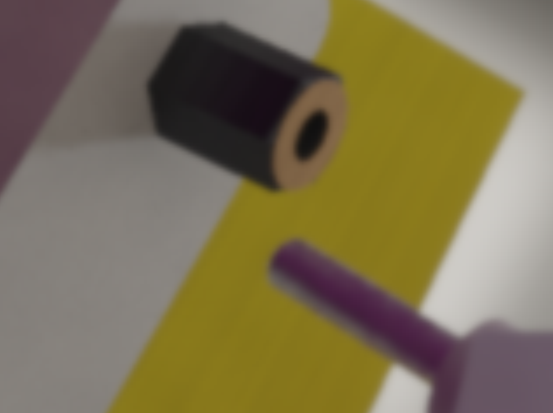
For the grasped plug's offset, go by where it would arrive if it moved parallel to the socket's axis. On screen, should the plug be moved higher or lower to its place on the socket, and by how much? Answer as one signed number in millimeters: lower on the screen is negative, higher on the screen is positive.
+9 mm

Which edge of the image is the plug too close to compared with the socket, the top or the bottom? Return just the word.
bottom

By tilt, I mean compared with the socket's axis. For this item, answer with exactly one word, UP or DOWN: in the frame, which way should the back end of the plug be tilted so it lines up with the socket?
UP

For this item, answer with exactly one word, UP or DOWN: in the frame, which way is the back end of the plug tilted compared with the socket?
DOWN

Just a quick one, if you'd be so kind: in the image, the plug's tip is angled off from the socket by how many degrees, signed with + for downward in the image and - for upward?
-4°

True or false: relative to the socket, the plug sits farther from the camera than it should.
False

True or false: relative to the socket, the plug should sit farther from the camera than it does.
True

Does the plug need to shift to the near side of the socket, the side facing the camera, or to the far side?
far

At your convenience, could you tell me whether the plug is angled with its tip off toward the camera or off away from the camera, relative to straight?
Away

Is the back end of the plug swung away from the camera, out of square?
No
